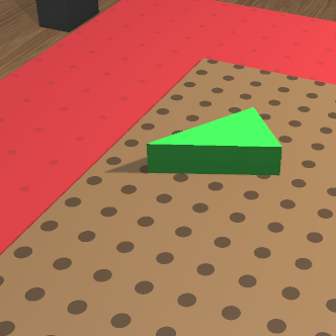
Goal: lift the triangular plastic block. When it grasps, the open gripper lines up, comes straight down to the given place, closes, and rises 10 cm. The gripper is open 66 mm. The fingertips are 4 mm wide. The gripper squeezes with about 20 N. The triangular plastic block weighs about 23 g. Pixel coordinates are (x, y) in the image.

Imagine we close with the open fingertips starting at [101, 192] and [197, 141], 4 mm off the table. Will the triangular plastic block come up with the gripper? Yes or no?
No
